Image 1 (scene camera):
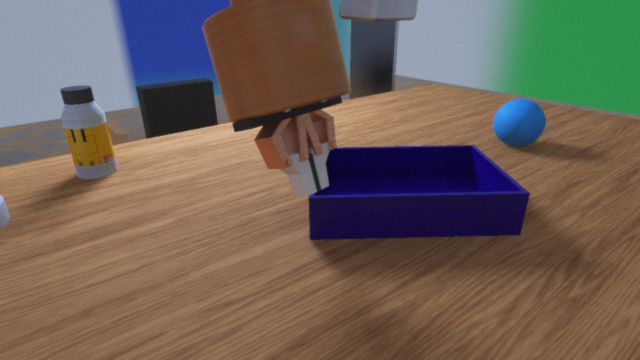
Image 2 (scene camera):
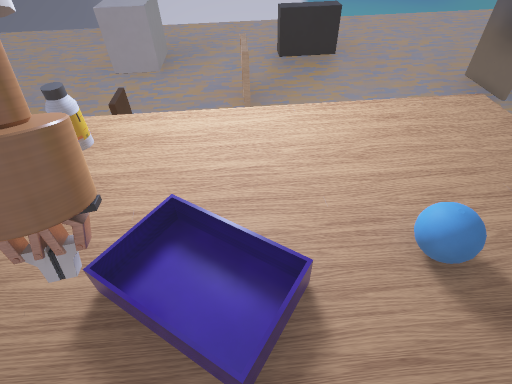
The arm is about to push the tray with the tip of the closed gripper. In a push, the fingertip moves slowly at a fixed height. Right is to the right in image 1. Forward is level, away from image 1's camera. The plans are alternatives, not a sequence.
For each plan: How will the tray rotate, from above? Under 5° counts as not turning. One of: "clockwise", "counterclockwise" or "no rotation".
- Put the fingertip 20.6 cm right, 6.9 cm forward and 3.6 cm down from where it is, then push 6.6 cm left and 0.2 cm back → no rotation
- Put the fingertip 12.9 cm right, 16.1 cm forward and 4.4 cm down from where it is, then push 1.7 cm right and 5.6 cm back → clockwise
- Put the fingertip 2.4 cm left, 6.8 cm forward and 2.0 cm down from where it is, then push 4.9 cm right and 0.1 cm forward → no rotation
